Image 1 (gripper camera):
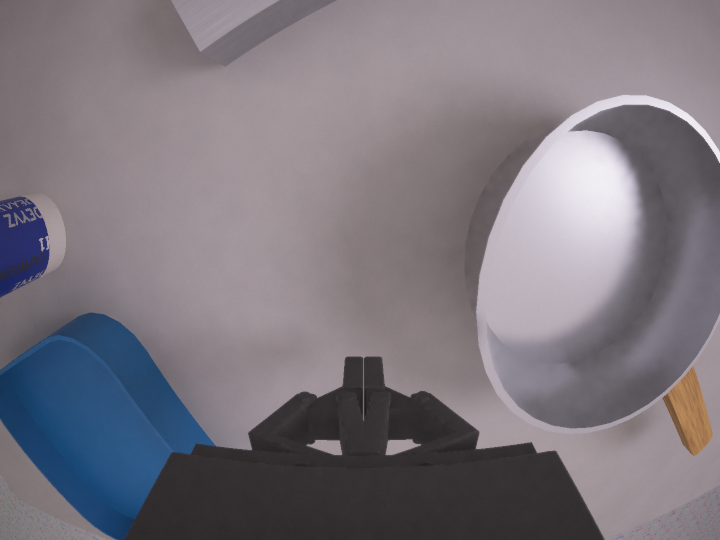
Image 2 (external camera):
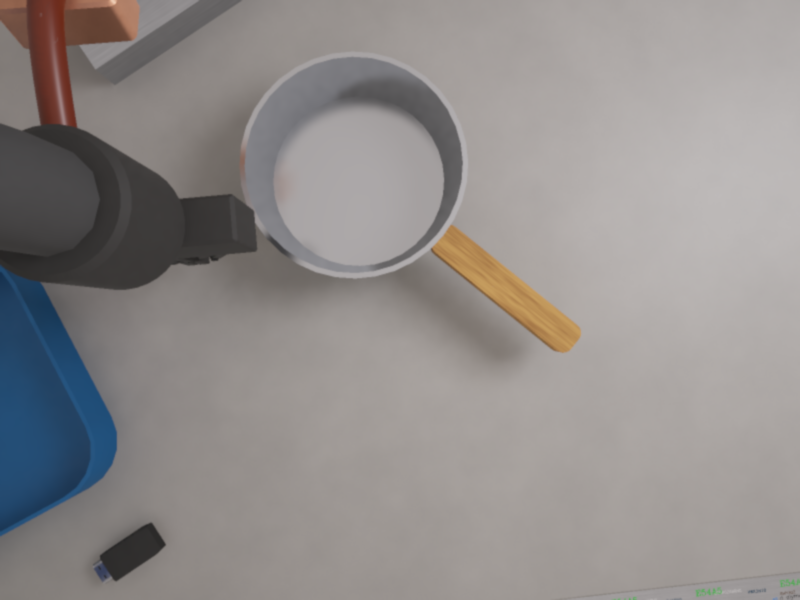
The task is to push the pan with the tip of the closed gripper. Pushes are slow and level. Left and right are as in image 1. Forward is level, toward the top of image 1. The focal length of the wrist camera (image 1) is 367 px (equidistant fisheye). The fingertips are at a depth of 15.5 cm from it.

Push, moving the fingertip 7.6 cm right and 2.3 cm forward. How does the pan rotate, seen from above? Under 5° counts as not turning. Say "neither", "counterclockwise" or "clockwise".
neither

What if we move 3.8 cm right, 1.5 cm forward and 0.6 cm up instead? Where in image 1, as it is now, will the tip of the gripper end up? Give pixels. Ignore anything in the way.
(457, 350)

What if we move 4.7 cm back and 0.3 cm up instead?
(363, 454)
